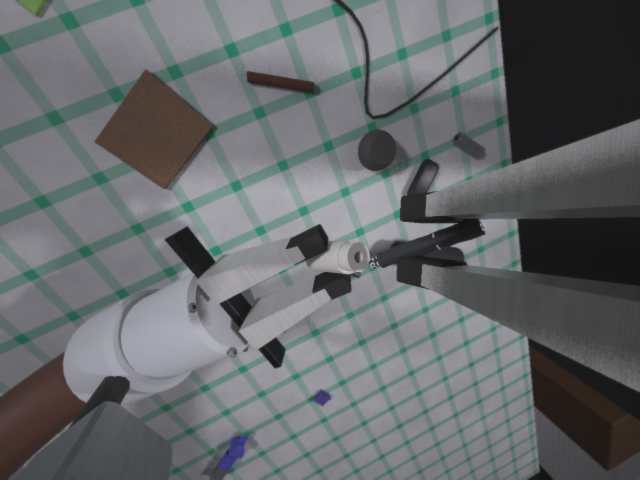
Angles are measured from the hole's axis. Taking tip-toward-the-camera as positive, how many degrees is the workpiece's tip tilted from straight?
12 degrees
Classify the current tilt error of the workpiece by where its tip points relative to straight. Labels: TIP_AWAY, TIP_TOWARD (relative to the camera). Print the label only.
TIP_TOWARD
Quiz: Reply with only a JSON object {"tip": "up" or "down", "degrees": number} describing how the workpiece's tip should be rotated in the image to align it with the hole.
{"tip": "up", "degrees": 19}
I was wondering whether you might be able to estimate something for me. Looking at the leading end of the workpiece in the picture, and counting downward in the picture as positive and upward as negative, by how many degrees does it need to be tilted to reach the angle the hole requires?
-19°
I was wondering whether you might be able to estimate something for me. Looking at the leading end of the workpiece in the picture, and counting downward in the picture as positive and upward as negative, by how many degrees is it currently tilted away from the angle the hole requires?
+19°
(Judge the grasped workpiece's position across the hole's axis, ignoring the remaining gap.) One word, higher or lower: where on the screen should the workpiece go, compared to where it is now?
higher
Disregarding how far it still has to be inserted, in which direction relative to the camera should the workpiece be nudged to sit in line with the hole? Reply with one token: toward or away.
toward
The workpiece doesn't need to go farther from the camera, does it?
No, it doesn't.
